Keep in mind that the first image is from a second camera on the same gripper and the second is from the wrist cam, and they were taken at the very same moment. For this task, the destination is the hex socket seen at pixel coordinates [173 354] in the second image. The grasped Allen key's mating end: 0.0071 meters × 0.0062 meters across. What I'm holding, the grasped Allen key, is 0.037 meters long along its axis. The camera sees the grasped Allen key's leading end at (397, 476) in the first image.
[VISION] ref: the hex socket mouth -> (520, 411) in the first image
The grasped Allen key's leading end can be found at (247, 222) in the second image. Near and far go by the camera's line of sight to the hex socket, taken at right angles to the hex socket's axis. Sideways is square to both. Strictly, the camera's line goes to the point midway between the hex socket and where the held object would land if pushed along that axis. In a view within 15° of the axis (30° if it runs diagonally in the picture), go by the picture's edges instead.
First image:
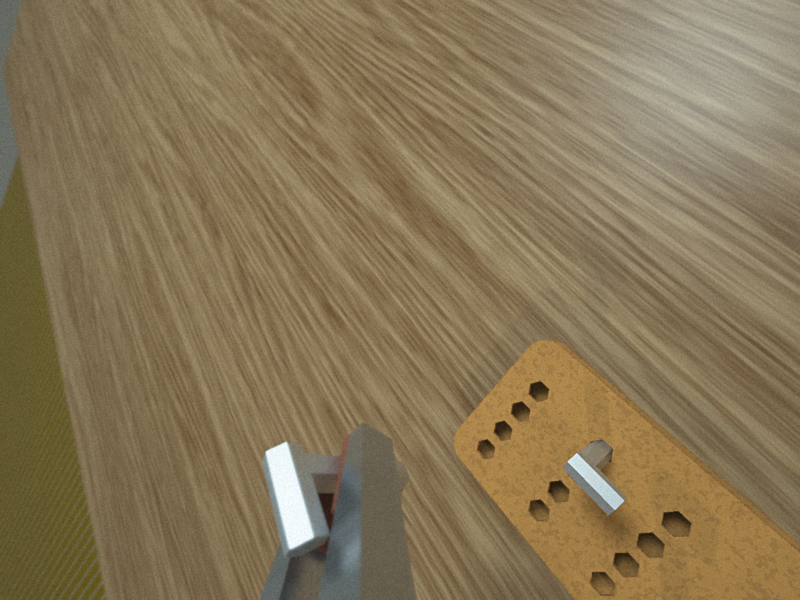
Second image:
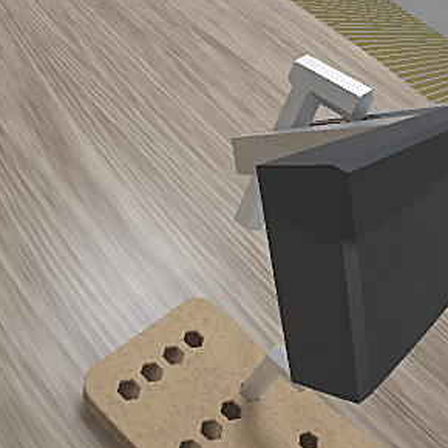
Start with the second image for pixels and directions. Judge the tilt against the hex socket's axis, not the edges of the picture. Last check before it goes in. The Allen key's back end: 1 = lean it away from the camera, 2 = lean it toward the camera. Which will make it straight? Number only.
2

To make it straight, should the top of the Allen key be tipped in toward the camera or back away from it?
It should be tipped 15 degrees in toward the camera.

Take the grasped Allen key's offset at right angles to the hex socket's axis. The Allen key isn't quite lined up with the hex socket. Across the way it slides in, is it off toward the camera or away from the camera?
toward

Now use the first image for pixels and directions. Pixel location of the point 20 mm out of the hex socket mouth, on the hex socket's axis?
(497, 419)

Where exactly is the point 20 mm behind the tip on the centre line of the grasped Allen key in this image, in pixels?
(340, 474)

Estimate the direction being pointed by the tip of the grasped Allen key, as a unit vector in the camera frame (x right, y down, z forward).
[0.53, 0.34, 0.77]

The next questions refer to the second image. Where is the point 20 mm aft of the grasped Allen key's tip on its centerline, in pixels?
(285, 140)

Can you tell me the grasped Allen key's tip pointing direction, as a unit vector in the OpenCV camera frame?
[-0.40, 0.85, 0.34]

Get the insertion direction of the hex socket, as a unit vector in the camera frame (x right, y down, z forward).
[-0.39, 0.73, 0.56]

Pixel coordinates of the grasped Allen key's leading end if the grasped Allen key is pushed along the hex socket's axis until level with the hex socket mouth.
(169, 369)

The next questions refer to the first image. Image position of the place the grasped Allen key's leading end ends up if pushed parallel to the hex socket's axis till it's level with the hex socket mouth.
(517, 427)
